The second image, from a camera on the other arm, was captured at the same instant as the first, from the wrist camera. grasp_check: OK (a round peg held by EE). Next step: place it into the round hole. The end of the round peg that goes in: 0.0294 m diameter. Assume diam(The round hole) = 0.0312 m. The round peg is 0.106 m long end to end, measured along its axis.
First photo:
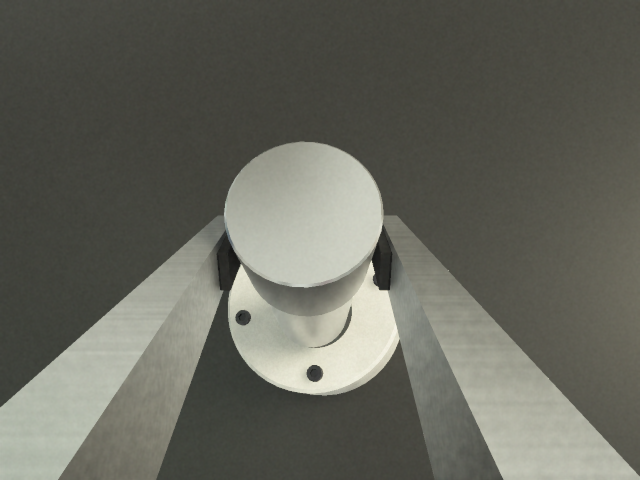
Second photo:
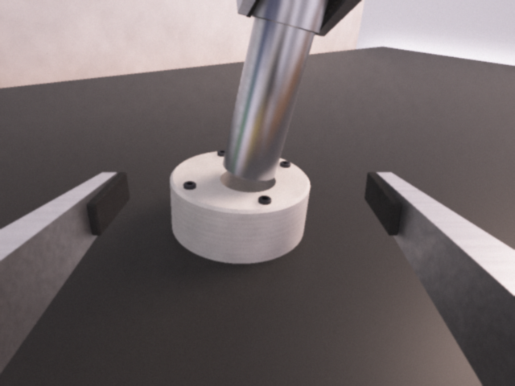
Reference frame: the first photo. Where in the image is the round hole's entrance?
(316, 311)
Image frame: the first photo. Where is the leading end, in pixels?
(312, 312)
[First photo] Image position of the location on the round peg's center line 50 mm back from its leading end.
(309, 281)
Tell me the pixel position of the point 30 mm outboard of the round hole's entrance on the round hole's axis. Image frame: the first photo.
(301, 295)
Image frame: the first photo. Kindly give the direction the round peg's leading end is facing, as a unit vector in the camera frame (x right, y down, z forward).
[0.00, 0.35, 0.94]
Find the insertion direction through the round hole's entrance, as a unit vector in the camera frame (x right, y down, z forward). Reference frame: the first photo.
[0.18, 0.34, 0.92]
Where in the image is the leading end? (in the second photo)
(248, 172)
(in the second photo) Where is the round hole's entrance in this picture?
(248, 179)
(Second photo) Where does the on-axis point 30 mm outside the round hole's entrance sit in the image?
(251, 127)
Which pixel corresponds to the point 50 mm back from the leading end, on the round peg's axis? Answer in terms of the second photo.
(271, 80)
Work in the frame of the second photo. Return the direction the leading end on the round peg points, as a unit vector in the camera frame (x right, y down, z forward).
[-0.24, 0.89, 0.39]
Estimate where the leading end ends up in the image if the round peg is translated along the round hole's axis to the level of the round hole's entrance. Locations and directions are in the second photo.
(247, 180)
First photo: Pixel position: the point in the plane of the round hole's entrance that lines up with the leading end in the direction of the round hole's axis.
(314, 314)
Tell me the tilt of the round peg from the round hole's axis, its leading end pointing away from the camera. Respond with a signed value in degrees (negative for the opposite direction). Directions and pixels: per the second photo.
-4
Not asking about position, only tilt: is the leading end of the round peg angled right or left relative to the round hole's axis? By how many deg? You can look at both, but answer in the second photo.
left, 10 degrees
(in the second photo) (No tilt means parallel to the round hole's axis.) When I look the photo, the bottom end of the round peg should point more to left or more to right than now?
right
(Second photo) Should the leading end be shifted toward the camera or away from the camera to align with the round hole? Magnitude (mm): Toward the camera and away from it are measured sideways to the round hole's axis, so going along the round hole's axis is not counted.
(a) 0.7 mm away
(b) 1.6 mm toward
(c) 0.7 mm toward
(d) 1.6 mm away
d
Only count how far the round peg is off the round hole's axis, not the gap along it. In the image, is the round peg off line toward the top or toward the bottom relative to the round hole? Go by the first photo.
Toward the bottom
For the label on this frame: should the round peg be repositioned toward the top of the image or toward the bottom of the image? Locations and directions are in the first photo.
Top
